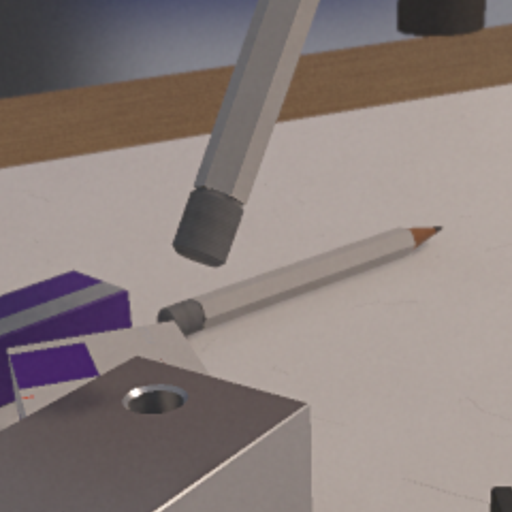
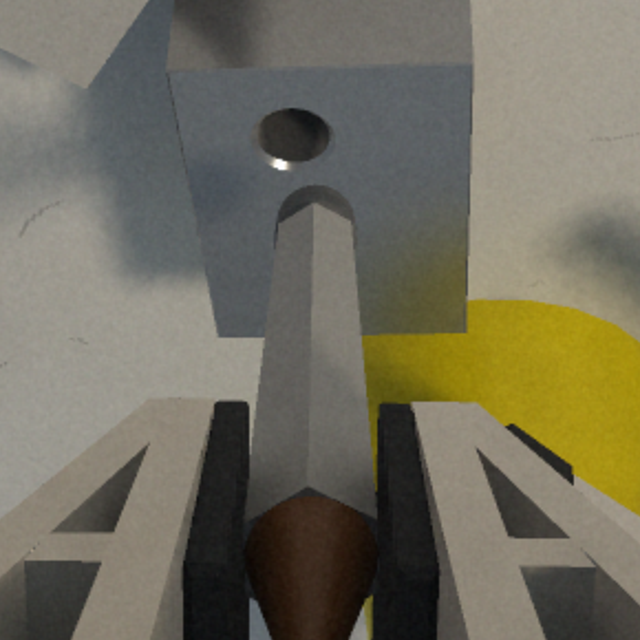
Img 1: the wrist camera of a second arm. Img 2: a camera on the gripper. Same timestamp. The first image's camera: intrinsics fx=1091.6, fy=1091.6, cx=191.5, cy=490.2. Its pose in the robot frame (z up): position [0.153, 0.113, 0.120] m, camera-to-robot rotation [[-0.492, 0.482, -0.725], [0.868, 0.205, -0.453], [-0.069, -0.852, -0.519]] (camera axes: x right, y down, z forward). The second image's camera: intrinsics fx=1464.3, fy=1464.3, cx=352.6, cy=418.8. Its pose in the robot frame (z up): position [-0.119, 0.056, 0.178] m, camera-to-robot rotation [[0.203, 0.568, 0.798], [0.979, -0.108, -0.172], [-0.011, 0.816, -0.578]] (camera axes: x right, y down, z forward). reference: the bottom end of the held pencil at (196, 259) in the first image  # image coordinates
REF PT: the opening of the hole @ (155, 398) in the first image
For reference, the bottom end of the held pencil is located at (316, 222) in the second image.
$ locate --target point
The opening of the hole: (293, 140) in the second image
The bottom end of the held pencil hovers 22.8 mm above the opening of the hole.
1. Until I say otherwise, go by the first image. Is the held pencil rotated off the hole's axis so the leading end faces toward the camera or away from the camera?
Toward
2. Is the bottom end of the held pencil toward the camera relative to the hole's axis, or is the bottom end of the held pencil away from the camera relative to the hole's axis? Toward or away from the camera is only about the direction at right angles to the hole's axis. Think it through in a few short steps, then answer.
The first image: leading end at (196, 259), hole at (155, 398)
The second image: leading end at (316, 222), hole at (293, 140)
Let g be the gap along the axis, d the offset away from the first image's camera, and s the offset to the right in the first image
s ≈ 8.8 mm
In the first image it looks 21.9 mm out along the axis: 0.9 g + 0.44 d - 0.01 s = 21.9
In the second image it looks 9.4 mm out along the axis: 0.69 g - 0.48 d - 0.53 s = 9.4
Solving: g = 22.8 mm, d = 3.4 mm
Answer: Away
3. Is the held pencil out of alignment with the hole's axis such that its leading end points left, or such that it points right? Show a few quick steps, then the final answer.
Leading end at (196, 259)
30 mm back along its center line: (259, 82)
If it were straight, that would be at (183, 67)
The difference has a component of 80.2 px right
At about 6.44 px/mm, that's 80.2 / 6.44 = 12.5 mm
Its rear end leans asin(12.5 / 30) = 25° that way, so its leading end points left
Answer: Left
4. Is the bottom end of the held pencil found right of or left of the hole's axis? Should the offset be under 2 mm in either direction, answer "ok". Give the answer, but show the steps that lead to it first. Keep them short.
Leading end at (196, 259), hole at (155, 398)
Gap along the axis ≈ 22.8 mm
Pushed straight in, it lands at (205, 385)
Its miss has a component of 50.9 px right
Scale that way ≈ 5.78 px/mm
Offset = 50.9 / 5.78 = 8.8 mm
Answer: Right
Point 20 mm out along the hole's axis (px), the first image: (144, 288)
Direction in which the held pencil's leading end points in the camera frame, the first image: [-0.34, 0.94, 0.09]
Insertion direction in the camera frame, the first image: [0.07, 0.85, 0.52]
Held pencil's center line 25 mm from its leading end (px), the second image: (315, 274)
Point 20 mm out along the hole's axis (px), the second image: (287, 253)
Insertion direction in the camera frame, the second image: [0.01, -0.82, 0.58]
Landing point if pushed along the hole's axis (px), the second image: (320, 90)
